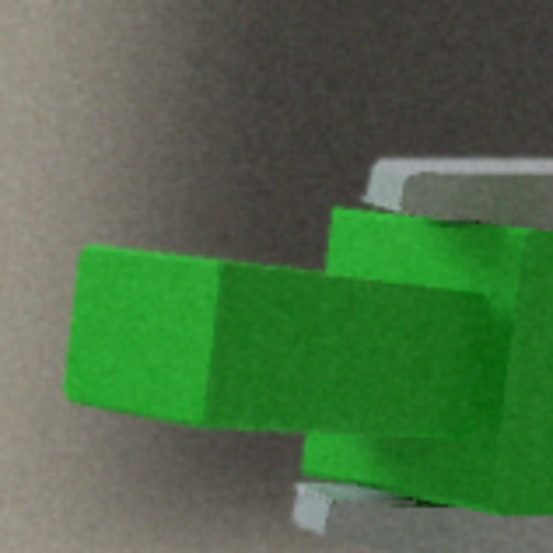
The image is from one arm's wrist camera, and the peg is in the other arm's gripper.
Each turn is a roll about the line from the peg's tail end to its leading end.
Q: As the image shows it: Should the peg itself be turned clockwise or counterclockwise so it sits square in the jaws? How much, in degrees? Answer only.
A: clockwise, 9°
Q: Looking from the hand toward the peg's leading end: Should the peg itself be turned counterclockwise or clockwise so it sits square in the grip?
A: counterclockwise
